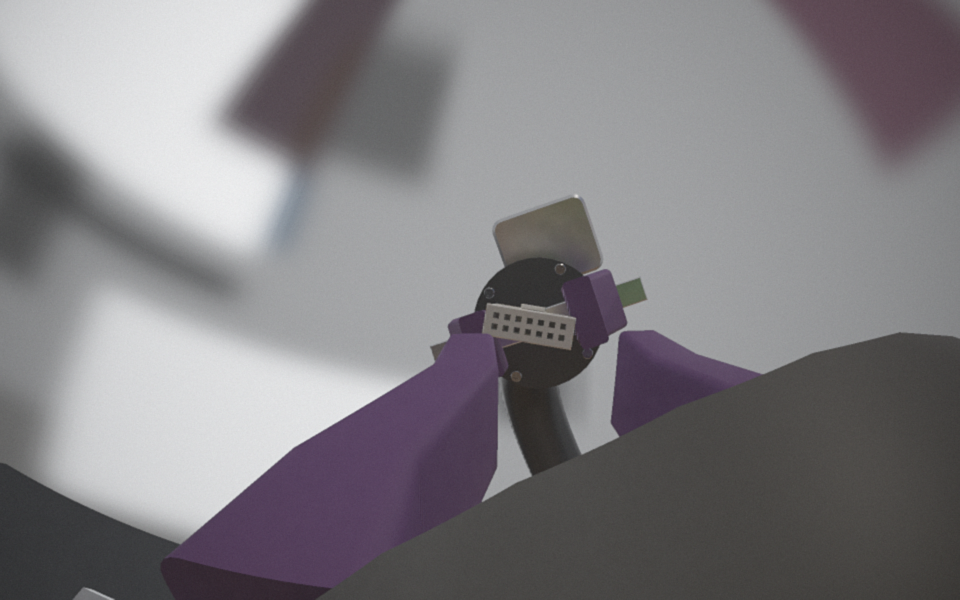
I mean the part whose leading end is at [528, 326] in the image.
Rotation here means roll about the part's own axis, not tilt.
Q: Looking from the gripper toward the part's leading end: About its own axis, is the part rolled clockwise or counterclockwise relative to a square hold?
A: counterclockwise
